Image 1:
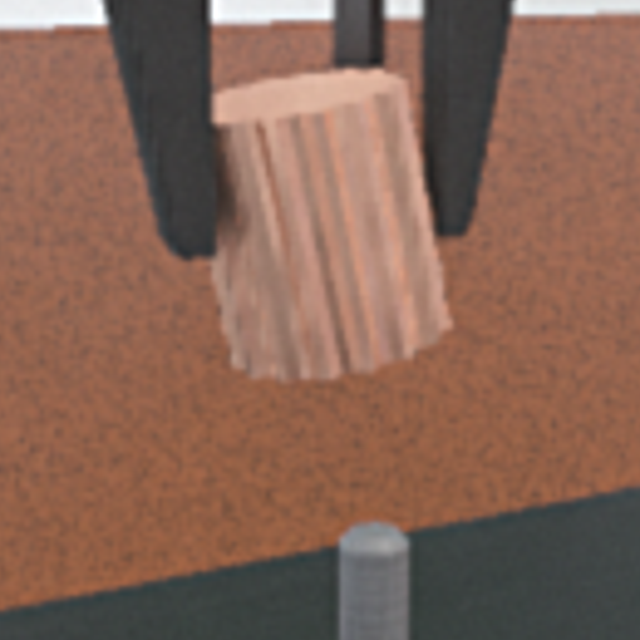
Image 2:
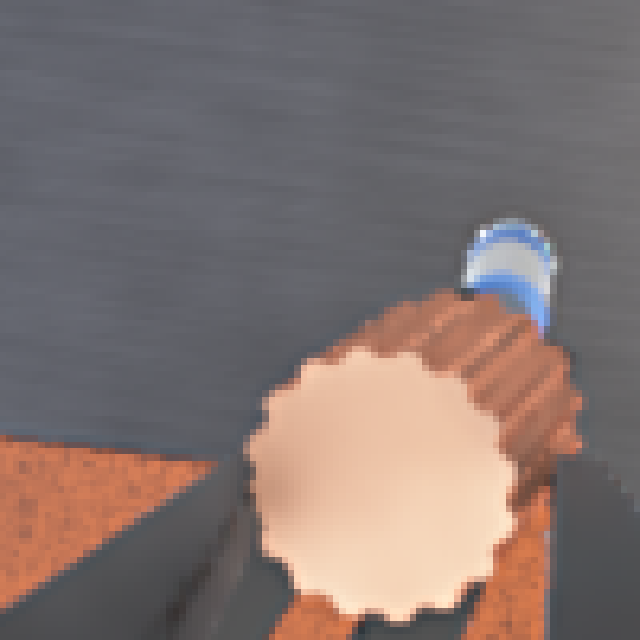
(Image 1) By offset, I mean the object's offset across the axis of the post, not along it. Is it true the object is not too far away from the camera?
No
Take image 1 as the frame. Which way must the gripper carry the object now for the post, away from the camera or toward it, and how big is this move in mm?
Toward the camera, 3.3 mm.
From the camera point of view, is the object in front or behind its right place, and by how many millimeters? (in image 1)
Behind, 3.3 mm
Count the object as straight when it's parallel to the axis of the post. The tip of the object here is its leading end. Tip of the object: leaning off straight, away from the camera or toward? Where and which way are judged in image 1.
Away
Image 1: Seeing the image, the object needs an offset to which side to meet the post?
The right
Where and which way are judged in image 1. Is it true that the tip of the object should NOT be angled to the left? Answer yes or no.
no
